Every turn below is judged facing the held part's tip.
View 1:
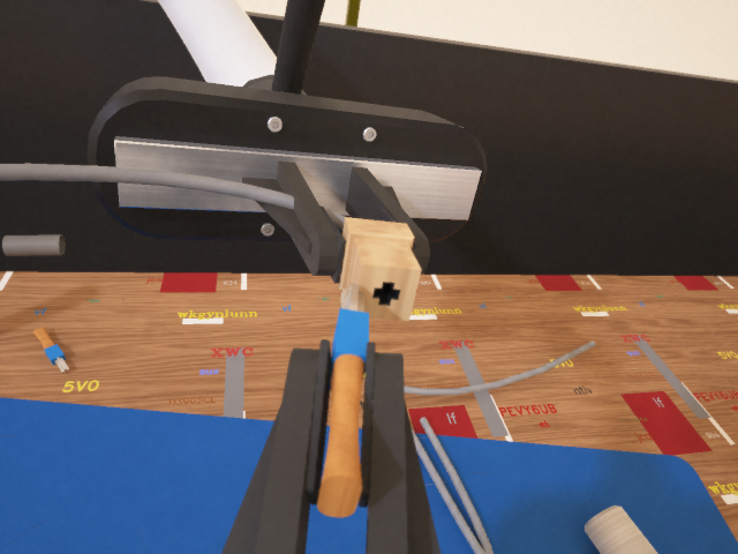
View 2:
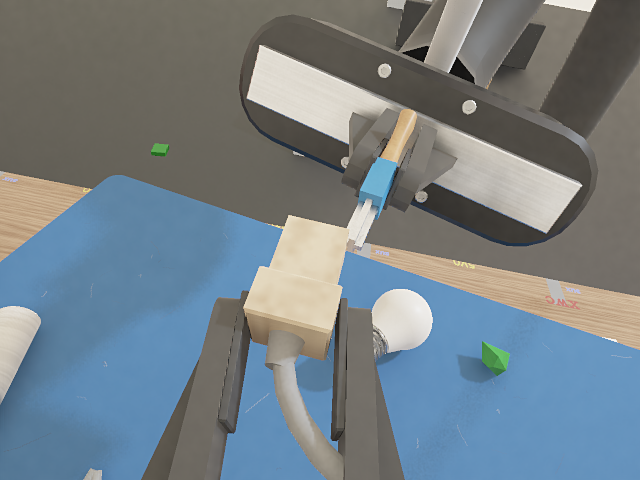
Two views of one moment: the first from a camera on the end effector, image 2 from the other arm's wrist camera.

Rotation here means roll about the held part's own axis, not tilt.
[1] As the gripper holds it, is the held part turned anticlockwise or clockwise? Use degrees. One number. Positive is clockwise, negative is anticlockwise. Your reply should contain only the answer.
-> -9
